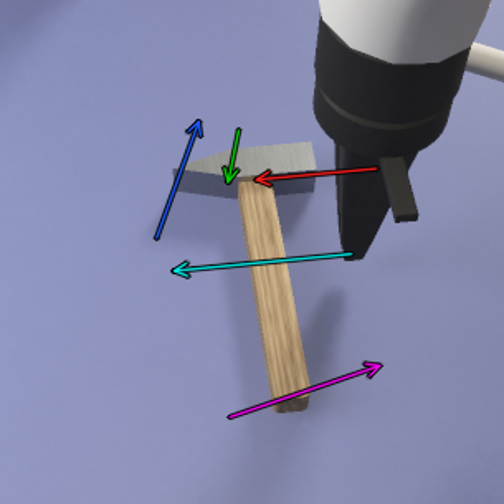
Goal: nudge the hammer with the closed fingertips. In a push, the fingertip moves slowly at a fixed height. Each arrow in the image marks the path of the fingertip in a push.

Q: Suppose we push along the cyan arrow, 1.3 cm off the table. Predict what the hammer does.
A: It slides, and turns clockwise by about 50° (seen from above).
